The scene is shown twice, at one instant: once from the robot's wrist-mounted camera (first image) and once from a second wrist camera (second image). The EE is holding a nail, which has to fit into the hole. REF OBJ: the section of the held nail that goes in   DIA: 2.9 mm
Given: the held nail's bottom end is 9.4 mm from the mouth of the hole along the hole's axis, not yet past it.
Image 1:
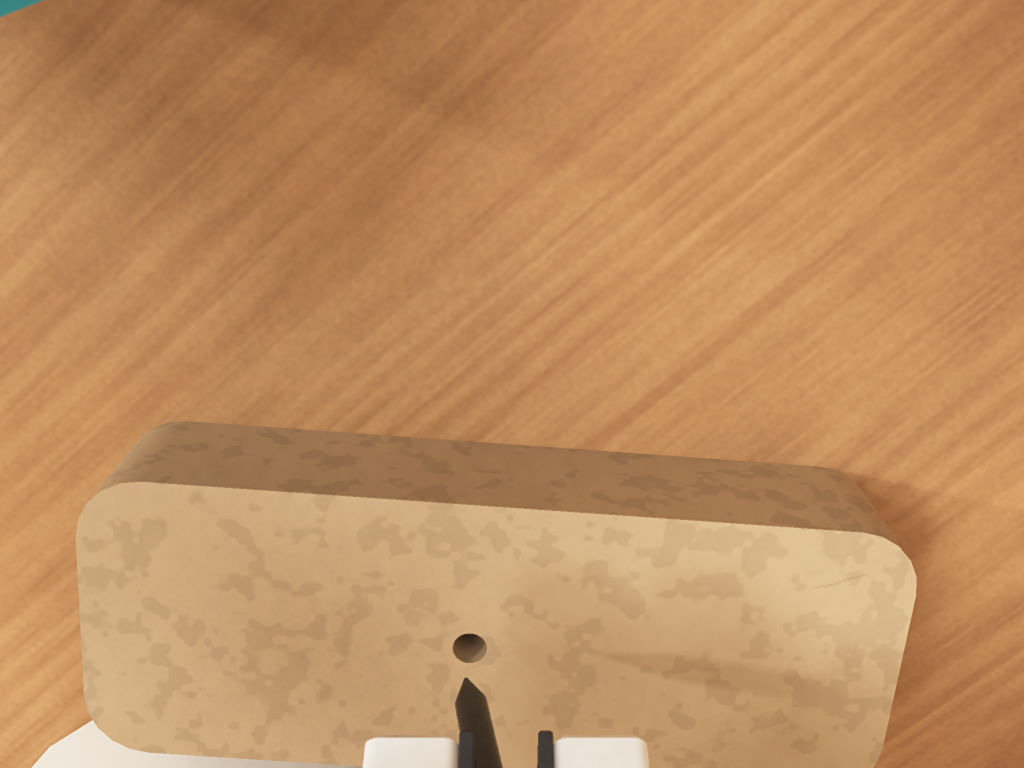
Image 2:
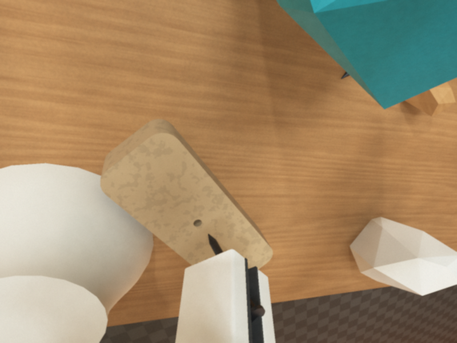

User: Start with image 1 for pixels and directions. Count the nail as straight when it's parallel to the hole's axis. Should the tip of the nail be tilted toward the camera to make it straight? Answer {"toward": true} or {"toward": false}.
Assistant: {"toward": true}
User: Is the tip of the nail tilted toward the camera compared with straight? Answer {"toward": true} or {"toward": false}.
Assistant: {"toward": false}
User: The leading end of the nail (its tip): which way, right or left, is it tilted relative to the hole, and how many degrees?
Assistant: Left, 8°
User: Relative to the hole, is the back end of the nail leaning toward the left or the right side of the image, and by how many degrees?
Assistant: Toward the right side, 8 degrees
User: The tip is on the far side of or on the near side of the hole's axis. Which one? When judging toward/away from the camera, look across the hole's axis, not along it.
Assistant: Near side
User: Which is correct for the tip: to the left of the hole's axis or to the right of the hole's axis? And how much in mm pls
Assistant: Left, 0.2 mm
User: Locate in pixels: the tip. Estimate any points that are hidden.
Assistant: (465, 679)
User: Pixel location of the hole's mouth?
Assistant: (469, 648)
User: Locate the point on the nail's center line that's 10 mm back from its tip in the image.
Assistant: (478, 740)
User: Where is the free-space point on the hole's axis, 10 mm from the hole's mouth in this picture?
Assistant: (465, 708)
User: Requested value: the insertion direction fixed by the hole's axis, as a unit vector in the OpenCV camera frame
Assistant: [0.00, -0.33, 0.94]
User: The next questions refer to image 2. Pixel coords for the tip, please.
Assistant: (208, 234)
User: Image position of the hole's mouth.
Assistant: (197, 223)
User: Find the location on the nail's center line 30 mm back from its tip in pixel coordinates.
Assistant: (247, 303)
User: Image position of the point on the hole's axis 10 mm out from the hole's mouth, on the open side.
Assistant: (203, 239)
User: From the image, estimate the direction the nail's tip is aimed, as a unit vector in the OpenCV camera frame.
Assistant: [-0.43, -0.48, 0.77]
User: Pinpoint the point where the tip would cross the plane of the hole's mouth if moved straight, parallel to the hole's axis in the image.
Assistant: (202, 218)
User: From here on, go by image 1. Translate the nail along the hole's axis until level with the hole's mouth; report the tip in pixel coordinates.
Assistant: (469, 624)
